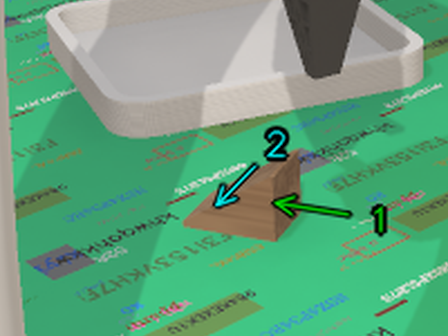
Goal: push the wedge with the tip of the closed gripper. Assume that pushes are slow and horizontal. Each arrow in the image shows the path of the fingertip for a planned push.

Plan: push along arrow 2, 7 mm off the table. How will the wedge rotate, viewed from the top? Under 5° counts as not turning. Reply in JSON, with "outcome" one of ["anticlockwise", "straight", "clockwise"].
{"outcome": "anticlockwise"}
